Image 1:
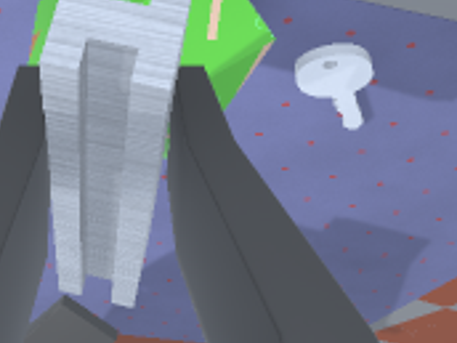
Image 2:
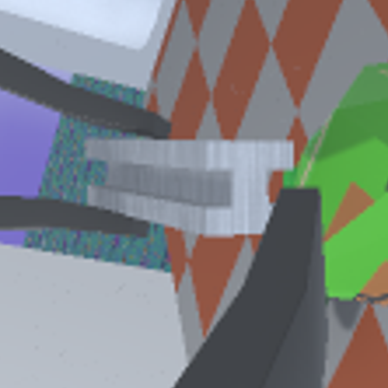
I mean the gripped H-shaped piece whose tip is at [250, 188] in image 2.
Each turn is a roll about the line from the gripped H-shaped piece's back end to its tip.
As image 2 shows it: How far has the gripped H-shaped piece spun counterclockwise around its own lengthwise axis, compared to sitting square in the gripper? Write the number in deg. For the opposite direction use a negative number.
14
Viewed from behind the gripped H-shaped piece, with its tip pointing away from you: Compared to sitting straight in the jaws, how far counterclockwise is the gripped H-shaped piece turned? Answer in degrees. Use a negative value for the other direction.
-14
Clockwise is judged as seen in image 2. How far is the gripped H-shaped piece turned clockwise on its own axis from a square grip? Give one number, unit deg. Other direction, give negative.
-14
